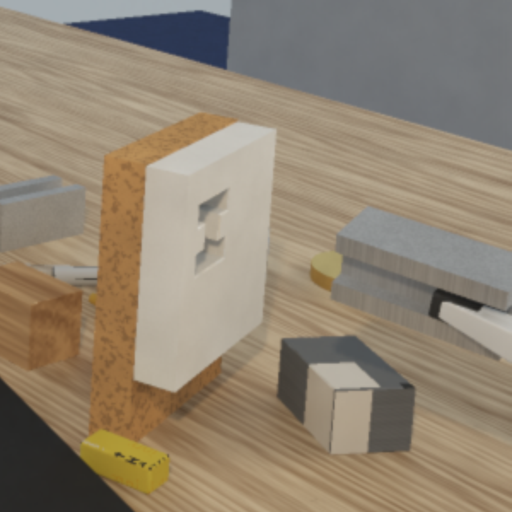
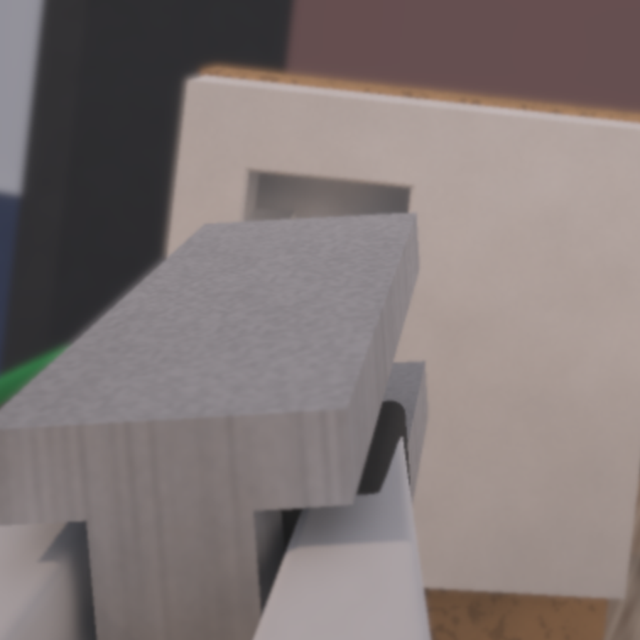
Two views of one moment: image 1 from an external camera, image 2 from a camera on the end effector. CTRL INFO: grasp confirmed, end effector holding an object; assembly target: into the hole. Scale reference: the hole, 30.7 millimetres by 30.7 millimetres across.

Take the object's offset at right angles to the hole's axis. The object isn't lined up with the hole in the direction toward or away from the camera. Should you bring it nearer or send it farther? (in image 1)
Nearer

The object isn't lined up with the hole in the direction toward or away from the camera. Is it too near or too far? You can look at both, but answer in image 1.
Too far

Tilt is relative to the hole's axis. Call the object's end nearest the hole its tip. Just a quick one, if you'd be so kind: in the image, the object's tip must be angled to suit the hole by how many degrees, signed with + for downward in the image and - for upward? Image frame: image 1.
+6°

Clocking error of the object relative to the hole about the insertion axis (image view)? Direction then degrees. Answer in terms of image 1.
CCW 10 deg

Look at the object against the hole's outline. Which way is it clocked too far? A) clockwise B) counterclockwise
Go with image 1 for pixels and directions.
B

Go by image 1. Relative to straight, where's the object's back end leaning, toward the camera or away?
It's leaning toward the camera.

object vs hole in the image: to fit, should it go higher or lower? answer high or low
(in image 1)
low
